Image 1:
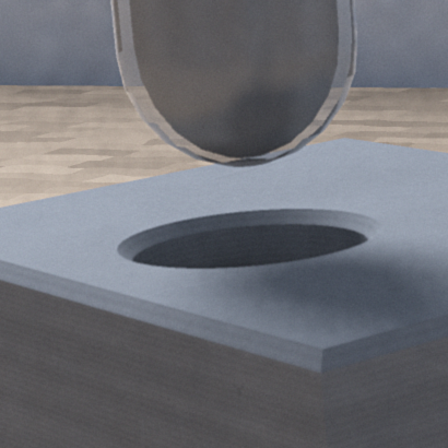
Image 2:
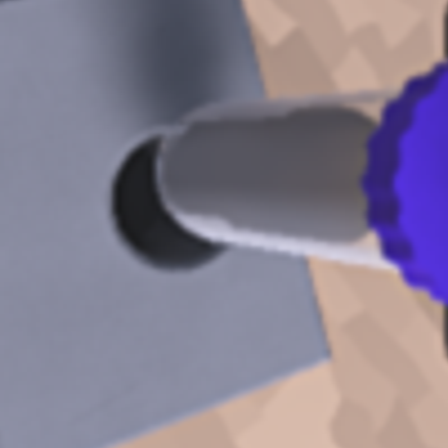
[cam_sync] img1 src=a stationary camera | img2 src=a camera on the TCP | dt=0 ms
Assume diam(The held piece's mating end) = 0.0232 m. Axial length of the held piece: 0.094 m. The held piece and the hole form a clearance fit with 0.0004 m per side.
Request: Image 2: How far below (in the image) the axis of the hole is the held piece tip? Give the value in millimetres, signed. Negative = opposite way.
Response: -5.3

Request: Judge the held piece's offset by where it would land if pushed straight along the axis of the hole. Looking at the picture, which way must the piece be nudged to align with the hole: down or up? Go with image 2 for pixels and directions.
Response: Down

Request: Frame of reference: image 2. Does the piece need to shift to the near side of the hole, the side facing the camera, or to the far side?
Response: near

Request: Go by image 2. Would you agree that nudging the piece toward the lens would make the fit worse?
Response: No

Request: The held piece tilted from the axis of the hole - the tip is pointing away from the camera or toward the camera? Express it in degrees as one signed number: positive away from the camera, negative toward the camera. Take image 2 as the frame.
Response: 0
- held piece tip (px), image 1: [247, 162]
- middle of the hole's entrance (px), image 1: [249, 236]
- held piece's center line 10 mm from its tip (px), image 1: [238, 60]
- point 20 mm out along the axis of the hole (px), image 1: [231, 39]
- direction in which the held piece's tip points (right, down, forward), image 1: [0.06, 0.97, 0.25]
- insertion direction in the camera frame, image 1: [0.07, 0.96, 0.26]
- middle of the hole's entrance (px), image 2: [178, 198]
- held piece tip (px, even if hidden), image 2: [202, 170]
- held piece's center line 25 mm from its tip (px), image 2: [259, 172]
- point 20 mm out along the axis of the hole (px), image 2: [220, 202]
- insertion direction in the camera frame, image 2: [-0.51, -0.03, 0.86]
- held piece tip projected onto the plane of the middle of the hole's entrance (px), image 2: [185, 169]
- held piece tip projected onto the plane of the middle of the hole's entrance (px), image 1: [255, 247]

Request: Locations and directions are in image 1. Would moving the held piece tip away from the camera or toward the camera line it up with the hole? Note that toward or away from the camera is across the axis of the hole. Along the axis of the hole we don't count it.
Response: away

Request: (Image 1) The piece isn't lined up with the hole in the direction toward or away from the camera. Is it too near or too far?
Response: Too near

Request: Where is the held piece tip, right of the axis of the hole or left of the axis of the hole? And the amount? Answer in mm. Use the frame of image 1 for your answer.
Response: 0.4 mm right
